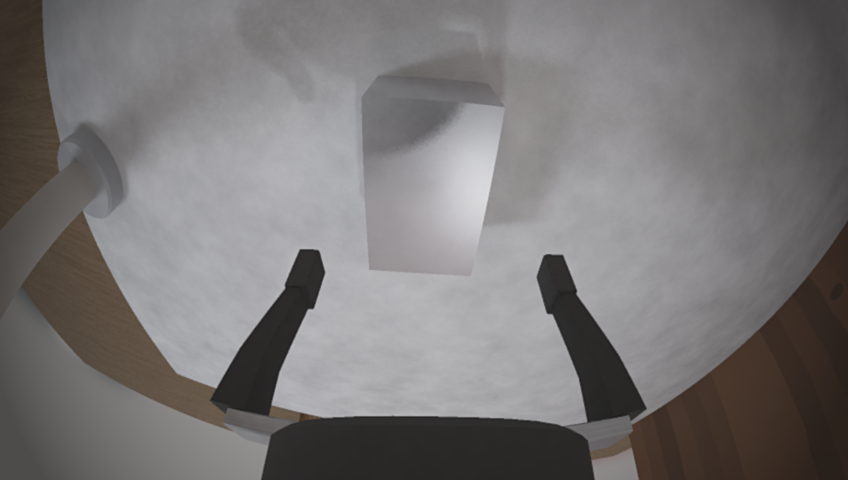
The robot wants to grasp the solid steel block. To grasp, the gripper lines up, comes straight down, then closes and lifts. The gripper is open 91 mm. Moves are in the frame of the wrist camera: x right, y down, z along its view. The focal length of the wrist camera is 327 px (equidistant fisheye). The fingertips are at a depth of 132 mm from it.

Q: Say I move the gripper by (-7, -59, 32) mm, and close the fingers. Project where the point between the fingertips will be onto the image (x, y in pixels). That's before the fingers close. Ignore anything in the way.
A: (416, 145)

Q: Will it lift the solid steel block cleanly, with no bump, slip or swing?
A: No

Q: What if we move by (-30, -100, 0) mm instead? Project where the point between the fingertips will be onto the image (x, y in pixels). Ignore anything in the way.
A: (366, 46)

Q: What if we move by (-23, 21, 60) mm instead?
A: (390, 291)

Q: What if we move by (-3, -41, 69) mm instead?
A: (424, 189)

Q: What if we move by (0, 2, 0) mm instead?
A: (431, 268)

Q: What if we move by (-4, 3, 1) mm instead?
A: (422, 272)

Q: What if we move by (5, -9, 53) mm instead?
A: (438, 241)

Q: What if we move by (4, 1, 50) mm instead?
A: (436, 259)

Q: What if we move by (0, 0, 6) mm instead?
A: (431, 262)
